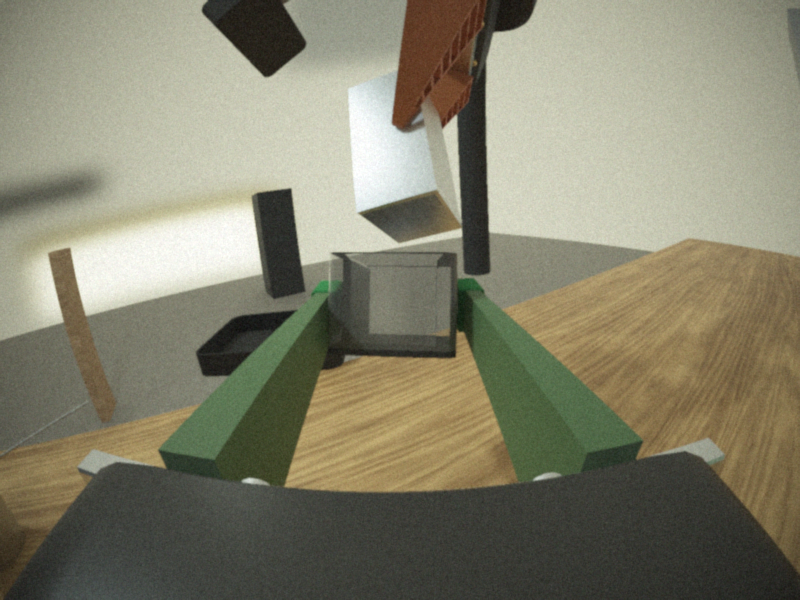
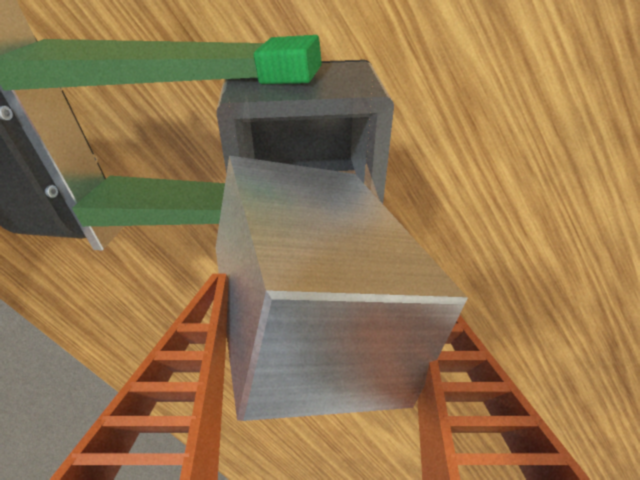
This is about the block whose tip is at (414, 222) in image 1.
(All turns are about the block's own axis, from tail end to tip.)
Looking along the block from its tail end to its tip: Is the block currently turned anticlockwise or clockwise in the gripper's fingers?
clockwise

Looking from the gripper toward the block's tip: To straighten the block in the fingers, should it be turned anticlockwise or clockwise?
anticlockwise

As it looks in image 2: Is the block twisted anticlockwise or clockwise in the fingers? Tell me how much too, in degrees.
clockwise, 14°
